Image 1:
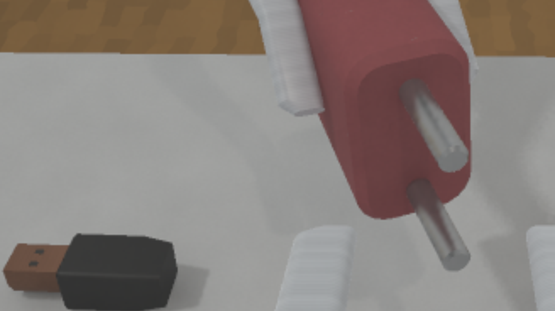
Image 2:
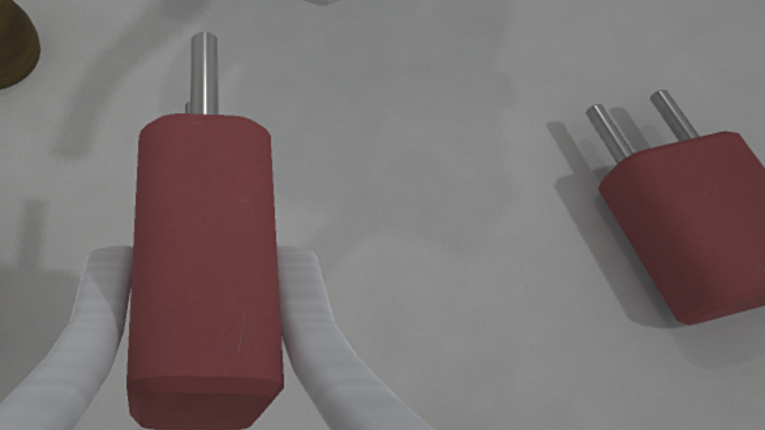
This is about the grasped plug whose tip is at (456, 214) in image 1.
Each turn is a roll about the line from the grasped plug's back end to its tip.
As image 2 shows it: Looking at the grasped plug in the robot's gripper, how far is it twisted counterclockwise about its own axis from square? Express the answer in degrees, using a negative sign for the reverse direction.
-4
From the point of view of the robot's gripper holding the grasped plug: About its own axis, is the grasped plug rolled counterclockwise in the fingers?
no
